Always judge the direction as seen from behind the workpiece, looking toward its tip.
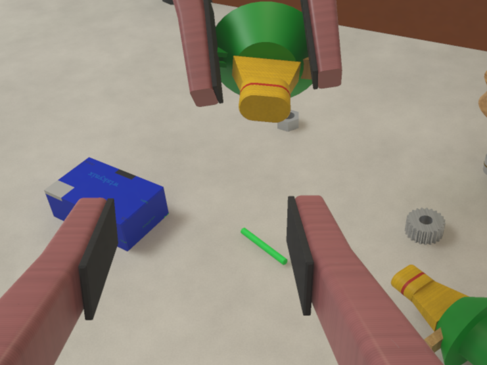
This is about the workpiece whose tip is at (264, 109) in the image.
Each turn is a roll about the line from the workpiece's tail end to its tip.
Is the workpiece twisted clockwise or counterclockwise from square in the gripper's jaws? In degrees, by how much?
14 degrees counterclockwise
